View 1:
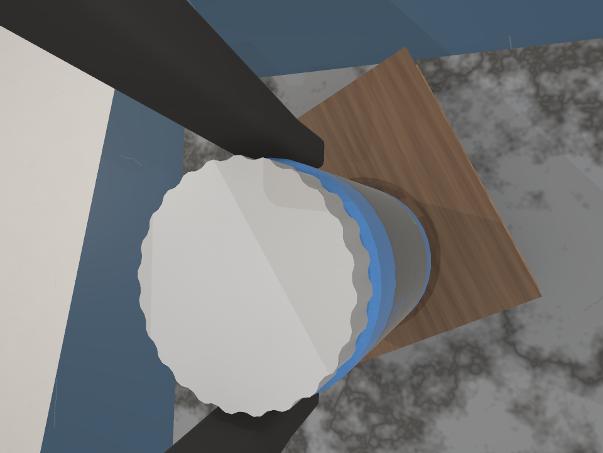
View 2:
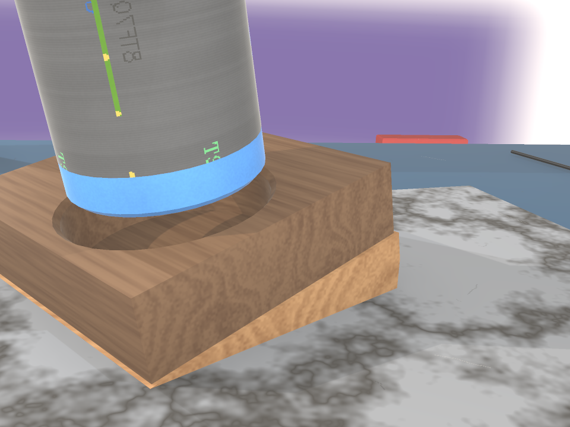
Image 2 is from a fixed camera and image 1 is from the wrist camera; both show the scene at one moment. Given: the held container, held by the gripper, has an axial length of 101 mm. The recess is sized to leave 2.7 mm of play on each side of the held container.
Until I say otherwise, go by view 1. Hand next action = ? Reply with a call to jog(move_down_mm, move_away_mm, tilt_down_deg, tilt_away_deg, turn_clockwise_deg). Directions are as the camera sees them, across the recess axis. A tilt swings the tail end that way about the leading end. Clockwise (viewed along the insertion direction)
jog(-1.6, 1.6, 0, 0, 0)
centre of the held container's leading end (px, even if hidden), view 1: x=358, y=258
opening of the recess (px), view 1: x=359, y=255
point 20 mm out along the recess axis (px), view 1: x=345, y=257
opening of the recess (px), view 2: x=165, y=196
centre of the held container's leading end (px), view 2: x=168, y=176
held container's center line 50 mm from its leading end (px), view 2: x=138, y=21
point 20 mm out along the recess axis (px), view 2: x=154, y=140
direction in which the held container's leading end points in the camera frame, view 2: [0.11, 0.90, 0.43]
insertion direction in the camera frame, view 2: [0.11, 0.90, 0.43]
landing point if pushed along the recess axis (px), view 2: x=172, y=196
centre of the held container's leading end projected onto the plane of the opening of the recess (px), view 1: x=363, y=257
